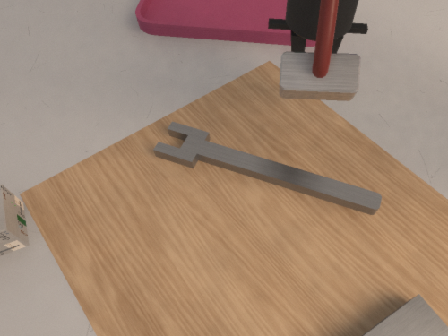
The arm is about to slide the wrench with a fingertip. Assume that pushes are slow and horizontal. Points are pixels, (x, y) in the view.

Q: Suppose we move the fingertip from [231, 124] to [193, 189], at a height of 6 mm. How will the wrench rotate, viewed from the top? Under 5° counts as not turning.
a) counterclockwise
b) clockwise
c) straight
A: a
